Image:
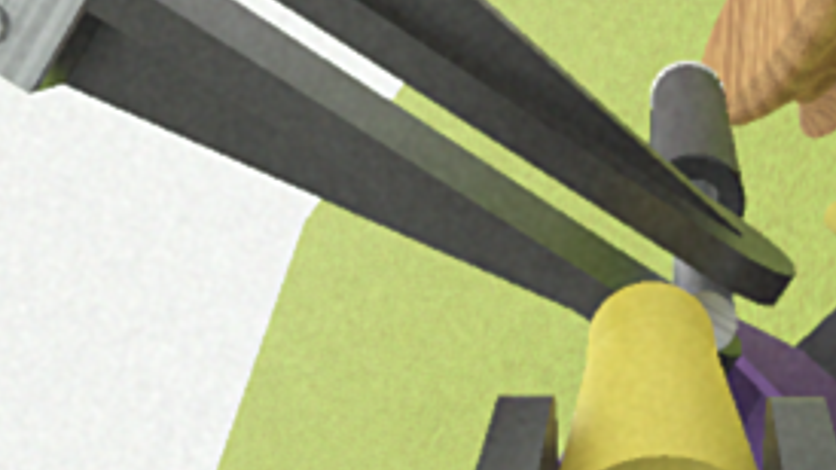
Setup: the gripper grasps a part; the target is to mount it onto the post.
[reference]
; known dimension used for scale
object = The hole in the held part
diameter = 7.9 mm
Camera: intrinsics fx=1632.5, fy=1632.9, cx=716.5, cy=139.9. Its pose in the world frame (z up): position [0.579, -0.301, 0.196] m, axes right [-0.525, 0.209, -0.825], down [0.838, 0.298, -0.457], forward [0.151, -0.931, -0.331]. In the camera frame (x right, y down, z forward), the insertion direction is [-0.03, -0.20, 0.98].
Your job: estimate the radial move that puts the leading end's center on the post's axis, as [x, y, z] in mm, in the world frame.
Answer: [-2.9, 1.1, -5.3]

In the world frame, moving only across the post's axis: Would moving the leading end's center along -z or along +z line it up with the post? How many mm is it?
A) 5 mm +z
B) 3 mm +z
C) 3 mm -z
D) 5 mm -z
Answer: D

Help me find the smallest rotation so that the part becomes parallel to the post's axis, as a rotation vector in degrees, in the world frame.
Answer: [2, 0, 1]

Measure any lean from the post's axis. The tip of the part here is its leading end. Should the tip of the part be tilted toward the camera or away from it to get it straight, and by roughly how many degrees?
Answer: Away from the camera, 2°

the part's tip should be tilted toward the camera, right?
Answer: no

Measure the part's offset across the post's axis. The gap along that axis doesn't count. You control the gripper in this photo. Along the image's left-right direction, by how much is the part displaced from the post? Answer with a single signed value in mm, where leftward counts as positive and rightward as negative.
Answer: +6 mm

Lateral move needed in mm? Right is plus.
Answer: 6 mm

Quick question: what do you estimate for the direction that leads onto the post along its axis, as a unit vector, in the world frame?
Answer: [0.00, -0.98, -0.21]

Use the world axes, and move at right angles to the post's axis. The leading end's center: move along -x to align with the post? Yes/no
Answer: yes
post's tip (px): x=705, y=322
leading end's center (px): x=651, y=341
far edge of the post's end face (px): x=705, y=352
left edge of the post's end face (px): x=673, y=323
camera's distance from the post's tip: 19.0 cm
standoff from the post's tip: 8 mm
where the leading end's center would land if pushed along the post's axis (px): x=652, y=319
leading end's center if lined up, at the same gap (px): x=706, y=344
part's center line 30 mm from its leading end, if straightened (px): x=648, y=443
